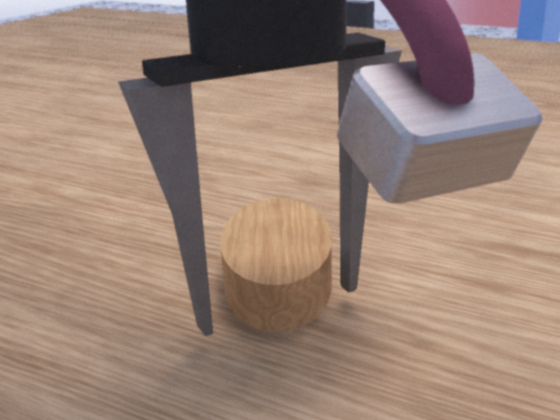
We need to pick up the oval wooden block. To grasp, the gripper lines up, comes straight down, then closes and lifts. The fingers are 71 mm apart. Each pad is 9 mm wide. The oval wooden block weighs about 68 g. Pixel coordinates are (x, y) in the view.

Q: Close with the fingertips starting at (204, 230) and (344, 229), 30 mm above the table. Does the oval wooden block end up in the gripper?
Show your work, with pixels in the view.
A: Way in: clear.
Between the pads: nothing. They close 5 mm short of it.
Answer: No
